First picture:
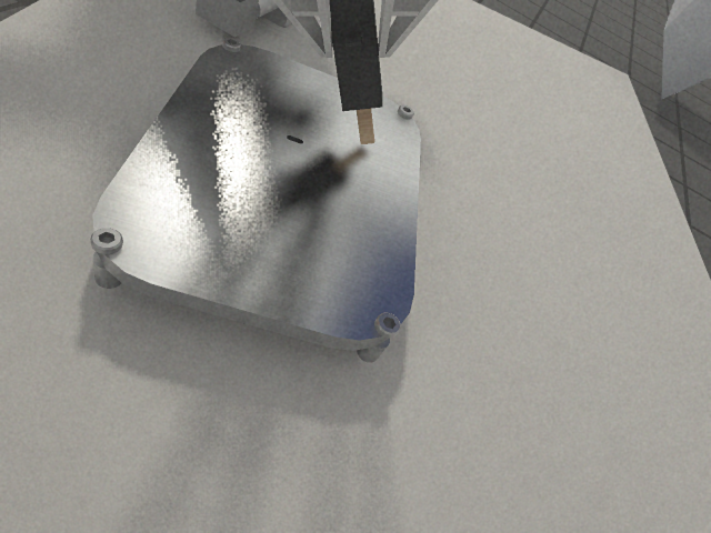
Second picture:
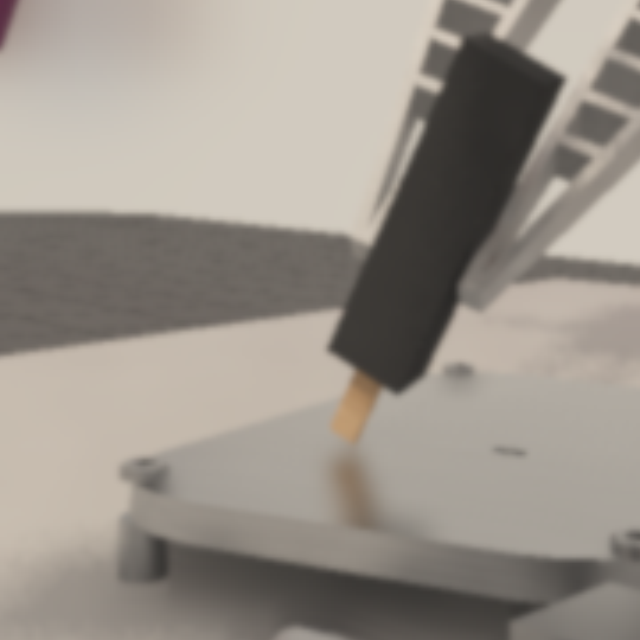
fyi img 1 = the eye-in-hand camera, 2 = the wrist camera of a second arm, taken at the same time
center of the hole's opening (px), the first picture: (295,139)
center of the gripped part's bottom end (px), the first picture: (367,143)
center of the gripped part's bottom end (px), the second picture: (343,434)
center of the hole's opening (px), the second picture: (509,451)
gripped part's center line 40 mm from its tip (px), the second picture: (478,140)
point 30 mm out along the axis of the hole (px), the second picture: (520,198)
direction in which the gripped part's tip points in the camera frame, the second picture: [-0.43, 0.83, 0.37]
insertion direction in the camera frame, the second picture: [-0.05, 0.99, 0.09]
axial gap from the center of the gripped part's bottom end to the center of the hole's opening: 1.3 mm
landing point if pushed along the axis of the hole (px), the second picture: (343,445)
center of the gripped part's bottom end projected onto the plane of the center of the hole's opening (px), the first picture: (366,146)

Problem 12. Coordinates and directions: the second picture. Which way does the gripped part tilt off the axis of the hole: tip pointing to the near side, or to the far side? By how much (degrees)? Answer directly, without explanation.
far side, 21°

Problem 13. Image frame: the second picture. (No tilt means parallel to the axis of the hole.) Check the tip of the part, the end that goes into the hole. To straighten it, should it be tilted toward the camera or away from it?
Toward the camera

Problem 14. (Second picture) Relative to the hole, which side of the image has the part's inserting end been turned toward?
Left

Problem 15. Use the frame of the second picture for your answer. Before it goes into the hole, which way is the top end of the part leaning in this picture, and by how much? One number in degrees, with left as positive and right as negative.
-20°

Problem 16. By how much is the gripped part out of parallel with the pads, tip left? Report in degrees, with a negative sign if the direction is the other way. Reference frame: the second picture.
7
